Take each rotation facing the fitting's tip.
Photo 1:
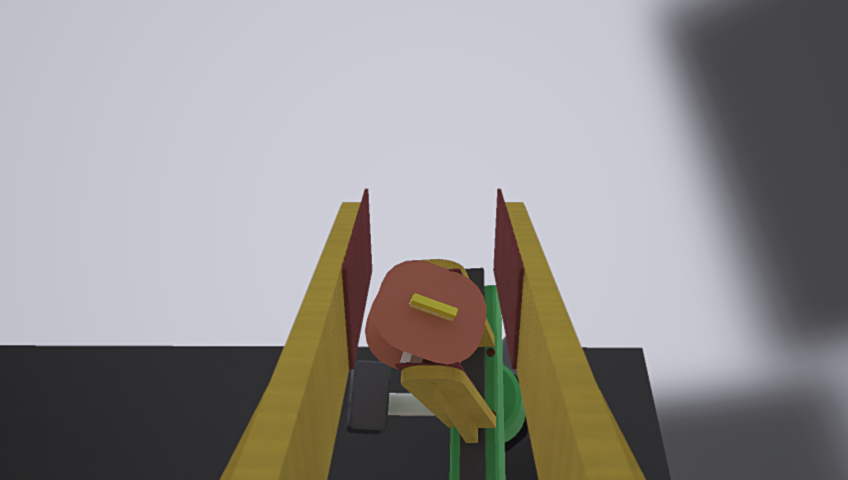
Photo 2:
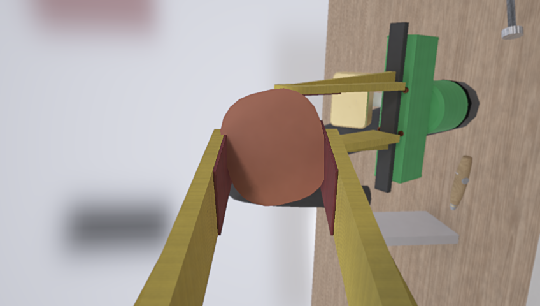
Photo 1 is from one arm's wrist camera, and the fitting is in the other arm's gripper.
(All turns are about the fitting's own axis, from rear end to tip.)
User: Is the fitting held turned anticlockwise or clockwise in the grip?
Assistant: clockwise
